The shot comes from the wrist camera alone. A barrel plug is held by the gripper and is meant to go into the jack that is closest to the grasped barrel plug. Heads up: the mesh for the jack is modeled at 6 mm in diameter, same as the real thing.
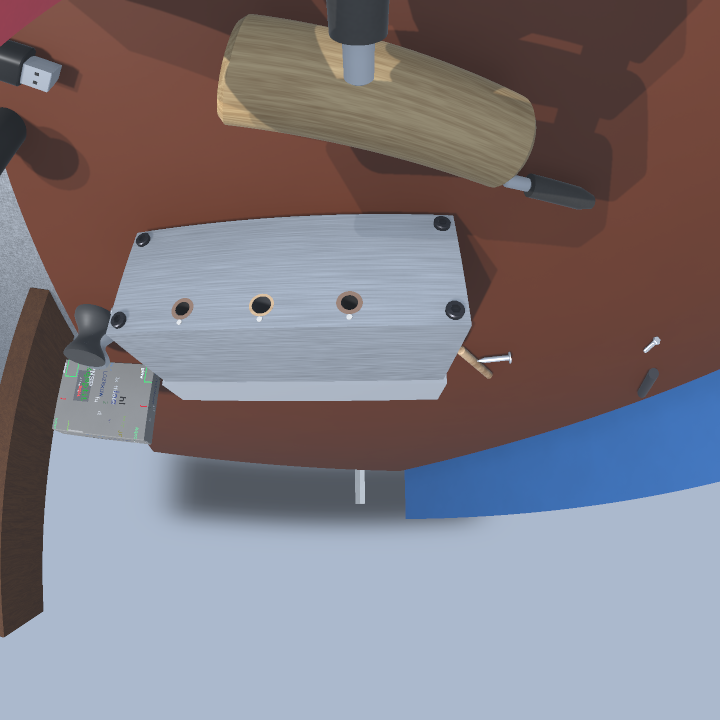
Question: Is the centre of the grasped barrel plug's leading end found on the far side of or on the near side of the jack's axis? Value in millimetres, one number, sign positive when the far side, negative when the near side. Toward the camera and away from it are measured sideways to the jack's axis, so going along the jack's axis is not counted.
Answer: -0.3
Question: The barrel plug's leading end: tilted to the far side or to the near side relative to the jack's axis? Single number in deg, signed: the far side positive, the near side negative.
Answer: 9
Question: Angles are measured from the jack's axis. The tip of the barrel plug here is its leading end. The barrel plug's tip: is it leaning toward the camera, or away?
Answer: away
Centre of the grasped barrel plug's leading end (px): [358, 80]
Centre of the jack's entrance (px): [349, 302]
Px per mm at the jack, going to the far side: 2.5
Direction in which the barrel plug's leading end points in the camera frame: [0.01, 0.22, 0.97]
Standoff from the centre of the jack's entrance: 82.2 mm
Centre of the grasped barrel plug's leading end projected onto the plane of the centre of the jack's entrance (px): [362, 302]
